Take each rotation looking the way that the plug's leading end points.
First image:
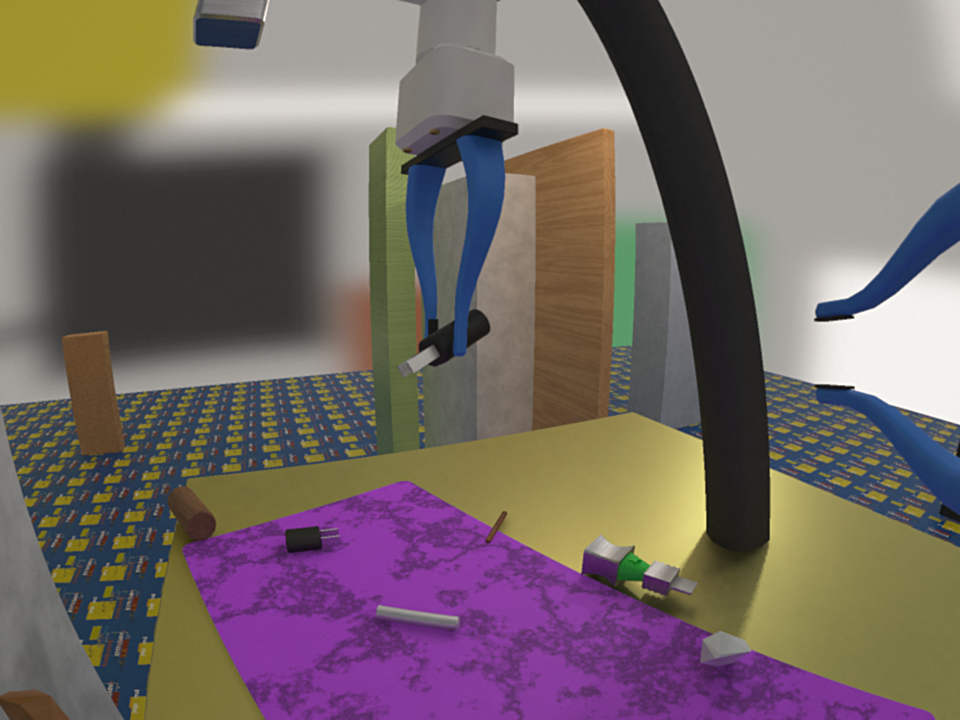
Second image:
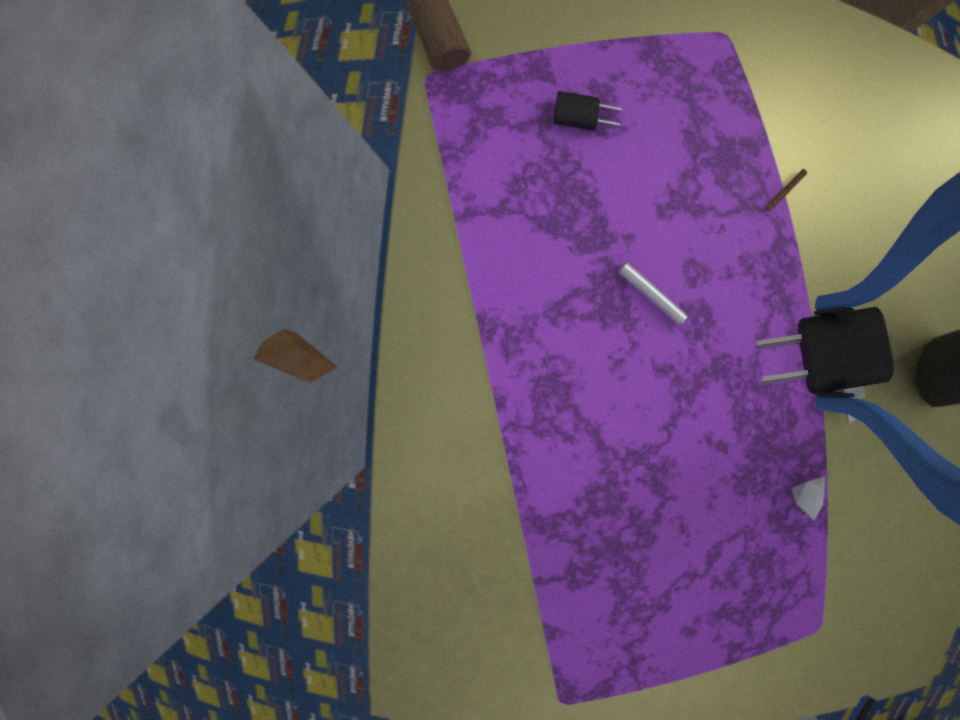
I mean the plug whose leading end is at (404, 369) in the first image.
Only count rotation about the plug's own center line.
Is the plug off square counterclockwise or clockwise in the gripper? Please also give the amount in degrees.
14.9 deg clockwise
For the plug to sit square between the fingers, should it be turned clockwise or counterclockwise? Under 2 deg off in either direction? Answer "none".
Counterclockwise
